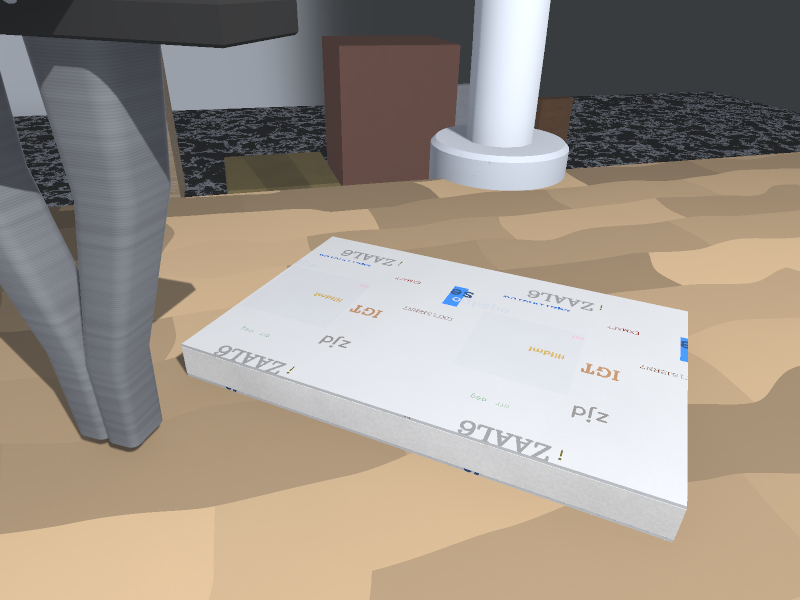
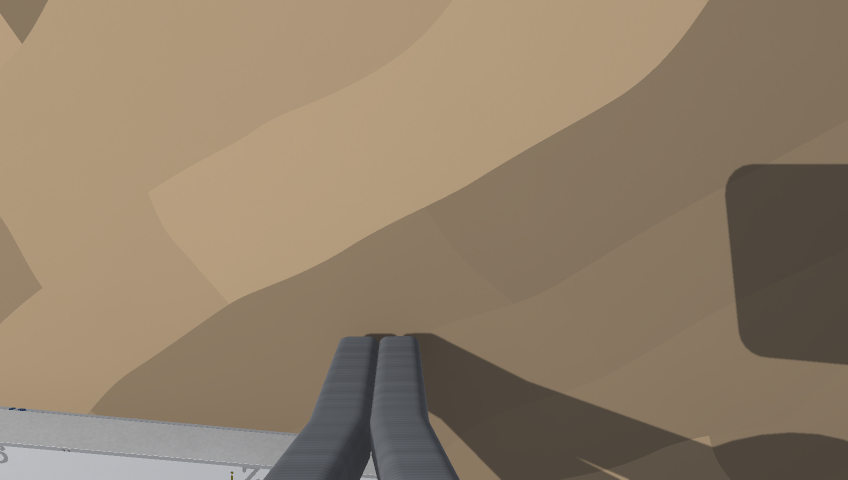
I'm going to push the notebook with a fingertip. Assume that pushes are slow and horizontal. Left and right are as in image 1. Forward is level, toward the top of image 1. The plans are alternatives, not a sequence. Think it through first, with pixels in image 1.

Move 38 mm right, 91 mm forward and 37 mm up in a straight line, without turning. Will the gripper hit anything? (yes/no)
Path of the gripper's tip: (122, 425) to (306, 183)
Height above the table: 6 mm to 43 mm
Nothing is in the way.
Answer: no

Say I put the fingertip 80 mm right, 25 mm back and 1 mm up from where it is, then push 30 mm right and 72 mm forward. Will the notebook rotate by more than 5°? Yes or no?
Center of mass: (449, 342)
Path: (425, 505) to (506, 333)
Looking along the push, its line passes 16 mm right of the center of mass.
Pushing on the right turns it counterclockwise.
Answer: Yes

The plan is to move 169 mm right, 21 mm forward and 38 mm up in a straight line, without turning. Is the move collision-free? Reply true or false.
Path of the gripper's tip: (122, 425) to (756, 273)
Height above the table: 6 mm to 44 mm
Nothing is in the way.
Answer: true

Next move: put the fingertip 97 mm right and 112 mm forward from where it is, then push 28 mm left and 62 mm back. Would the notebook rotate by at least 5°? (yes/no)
Center of mass: (449, 342)
Path: (451, 253) to (384, 328)
Looking along the push, its line passes 23 mm right of the center of mass.
Pushing on the right turns it counterclockwise.
Answer: yes

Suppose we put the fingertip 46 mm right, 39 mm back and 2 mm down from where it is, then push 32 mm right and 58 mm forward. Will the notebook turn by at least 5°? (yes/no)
Center of mass: (449, 342)
Path: (265, 566) to (414, 391)
Looking along the push, its line passes 1 mm right of the center of mass.
That leaves almost no lever to turn it.
Answer: no

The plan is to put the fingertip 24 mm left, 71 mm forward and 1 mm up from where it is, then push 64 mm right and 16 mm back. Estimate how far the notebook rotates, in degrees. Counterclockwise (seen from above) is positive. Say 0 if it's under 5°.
Center of mass: (449, 342)
Path: (137, 290) to (301, 316)
The line of the push goes through the center of mass.
That leaves almost no lever to turn it.
Answer: 0
